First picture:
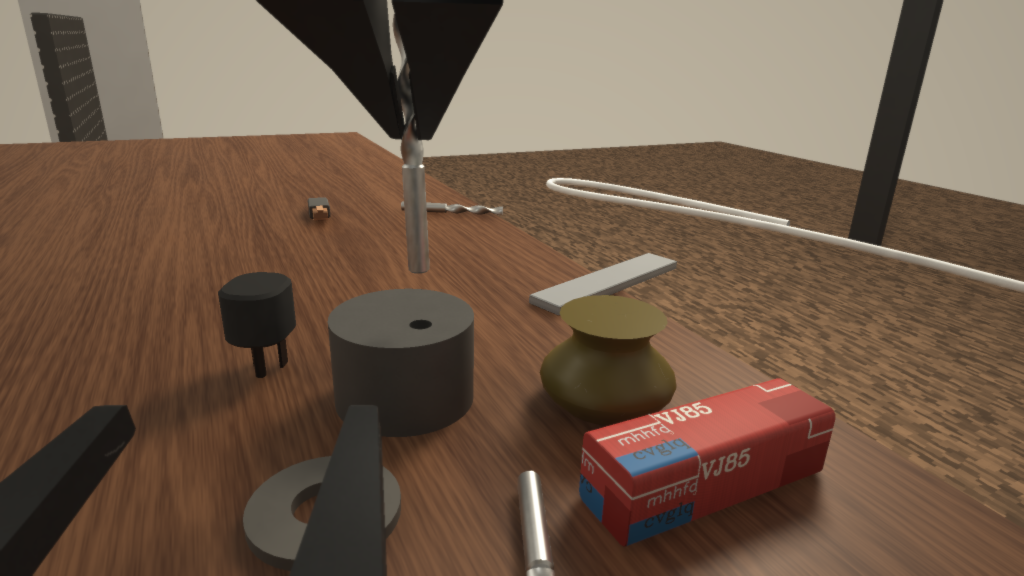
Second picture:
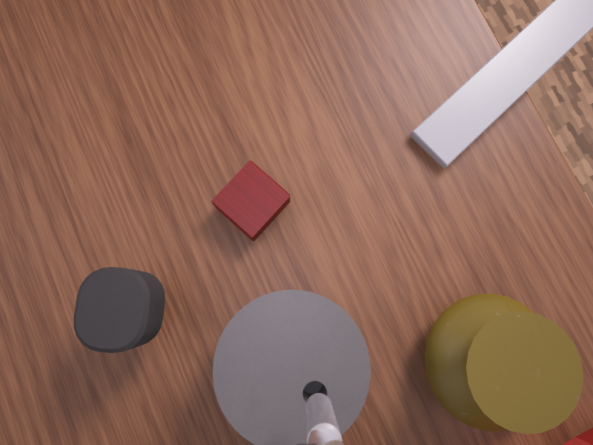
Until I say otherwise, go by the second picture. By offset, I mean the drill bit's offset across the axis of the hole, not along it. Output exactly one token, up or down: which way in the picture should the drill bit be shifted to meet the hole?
down
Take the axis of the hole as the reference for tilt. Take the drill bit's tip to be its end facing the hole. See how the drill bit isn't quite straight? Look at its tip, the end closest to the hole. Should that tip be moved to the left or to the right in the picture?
Left
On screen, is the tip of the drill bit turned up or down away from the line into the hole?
down
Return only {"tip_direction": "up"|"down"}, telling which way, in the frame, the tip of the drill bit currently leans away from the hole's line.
{"tip_direction": "down"}
